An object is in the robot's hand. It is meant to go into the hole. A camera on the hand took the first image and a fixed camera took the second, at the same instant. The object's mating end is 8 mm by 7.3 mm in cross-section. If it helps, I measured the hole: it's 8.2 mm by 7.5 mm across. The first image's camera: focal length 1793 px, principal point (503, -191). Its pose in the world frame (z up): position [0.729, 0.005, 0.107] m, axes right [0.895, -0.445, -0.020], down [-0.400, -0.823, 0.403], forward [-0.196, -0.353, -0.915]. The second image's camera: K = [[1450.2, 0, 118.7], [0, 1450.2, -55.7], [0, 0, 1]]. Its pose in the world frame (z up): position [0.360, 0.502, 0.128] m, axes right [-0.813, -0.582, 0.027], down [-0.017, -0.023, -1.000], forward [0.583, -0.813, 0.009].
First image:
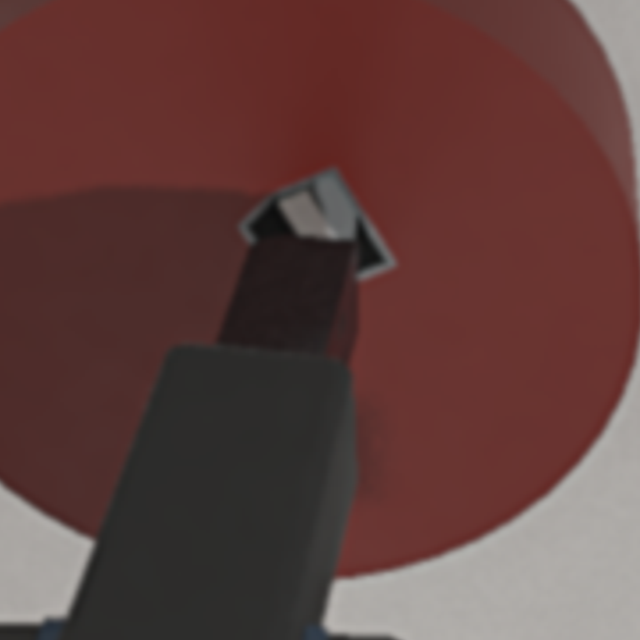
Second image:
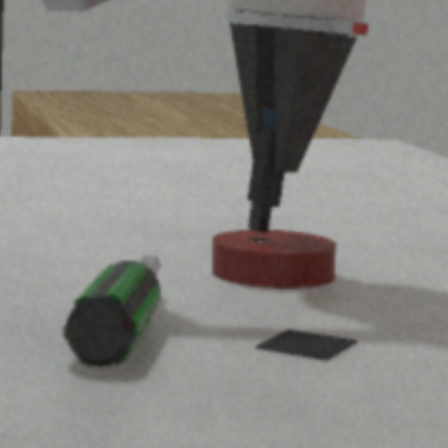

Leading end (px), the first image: (305, 276)
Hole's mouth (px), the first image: (313, 237)
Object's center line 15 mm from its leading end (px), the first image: (253, 451)
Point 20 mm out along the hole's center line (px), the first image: (273, 446)
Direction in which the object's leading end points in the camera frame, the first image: [0.12, -0.48, 0.87]
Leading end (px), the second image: (259, 230)
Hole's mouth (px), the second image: (258, 239)
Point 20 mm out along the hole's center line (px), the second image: (260, 194)
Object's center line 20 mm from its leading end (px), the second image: (265, 185)
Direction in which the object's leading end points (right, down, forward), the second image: [-0.15, 0.99, 0.04]
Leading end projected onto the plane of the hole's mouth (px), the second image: (258, 239)
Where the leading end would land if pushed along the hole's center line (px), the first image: (313, 237)
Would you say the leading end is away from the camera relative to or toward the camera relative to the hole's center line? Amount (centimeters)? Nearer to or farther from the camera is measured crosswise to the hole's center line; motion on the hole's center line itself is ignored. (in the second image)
0.0 cm
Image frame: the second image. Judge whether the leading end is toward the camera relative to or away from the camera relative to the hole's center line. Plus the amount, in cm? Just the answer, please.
0.0 cm
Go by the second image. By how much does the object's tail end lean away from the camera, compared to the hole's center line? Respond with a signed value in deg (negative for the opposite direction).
-2
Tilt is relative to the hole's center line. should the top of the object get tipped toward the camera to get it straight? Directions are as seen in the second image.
no
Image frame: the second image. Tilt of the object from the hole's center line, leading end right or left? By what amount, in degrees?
7 deg left
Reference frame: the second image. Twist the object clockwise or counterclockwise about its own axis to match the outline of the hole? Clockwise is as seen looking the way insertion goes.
Counterclockwise
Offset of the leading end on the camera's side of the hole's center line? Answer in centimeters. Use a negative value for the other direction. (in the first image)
0.0
